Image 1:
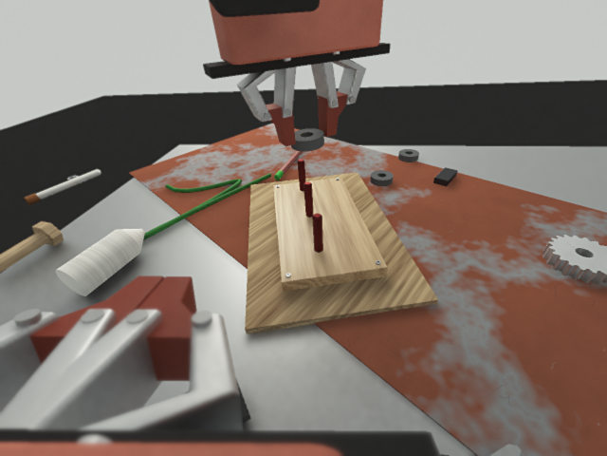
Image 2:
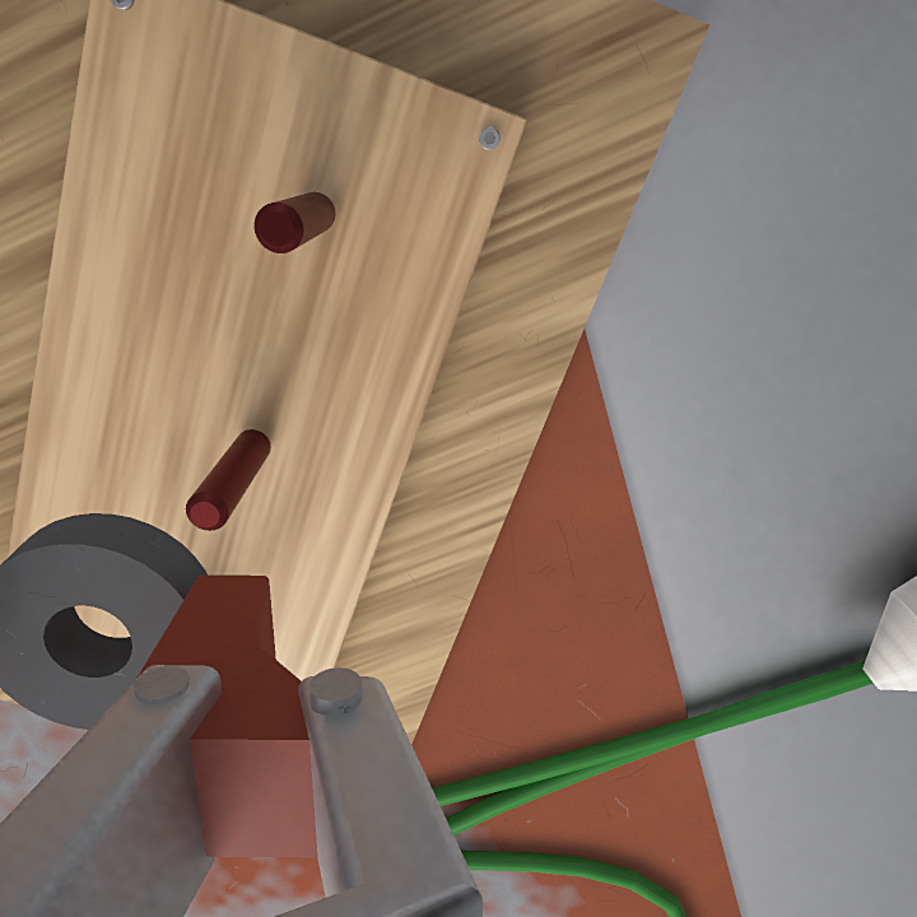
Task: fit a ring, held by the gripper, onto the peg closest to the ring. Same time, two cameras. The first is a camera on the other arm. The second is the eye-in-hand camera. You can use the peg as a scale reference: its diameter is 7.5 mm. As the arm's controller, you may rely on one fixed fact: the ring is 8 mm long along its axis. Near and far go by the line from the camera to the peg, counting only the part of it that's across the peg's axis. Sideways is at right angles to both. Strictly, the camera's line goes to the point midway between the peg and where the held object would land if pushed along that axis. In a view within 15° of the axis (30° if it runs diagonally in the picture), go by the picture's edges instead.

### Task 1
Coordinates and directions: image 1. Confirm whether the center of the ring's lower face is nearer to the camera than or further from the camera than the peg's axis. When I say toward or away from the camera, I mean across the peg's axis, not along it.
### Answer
nearer
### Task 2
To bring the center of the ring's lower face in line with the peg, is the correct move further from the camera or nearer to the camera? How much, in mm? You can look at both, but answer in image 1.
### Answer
4.3 mm further
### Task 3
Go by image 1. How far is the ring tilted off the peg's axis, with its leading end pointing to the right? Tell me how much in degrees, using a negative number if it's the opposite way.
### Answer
1.9
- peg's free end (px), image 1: [307, 183]
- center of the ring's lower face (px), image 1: [307, 144]
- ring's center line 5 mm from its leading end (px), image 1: [307, 138]
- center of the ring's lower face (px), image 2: [114, 604]
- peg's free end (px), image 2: [205, 514]
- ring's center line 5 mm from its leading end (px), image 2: [98, 626]
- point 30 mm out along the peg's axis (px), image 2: [137, 610]
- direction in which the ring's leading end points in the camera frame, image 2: [-0.04, -0.37, 0.93]
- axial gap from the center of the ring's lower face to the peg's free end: 35.7 mm
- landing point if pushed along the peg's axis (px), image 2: [201, 490]
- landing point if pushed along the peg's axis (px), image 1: [310, 185]
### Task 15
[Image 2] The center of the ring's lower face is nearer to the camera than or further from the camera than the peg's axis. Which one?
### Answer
nearer
